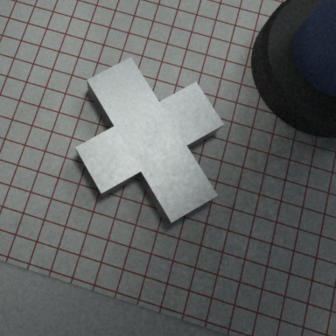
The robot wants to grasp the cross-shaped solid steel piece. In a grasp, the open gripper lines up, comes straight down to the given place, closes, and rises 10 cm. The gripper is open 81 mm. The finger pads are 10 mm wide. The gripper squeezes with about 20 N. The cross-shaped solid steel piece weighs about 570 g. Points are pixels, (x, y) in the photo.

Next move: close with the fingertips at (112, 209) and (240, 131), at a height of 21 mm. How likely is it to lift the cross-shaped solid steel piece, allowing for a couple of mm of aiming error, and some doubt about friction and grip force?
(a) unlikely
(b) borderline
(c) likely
a
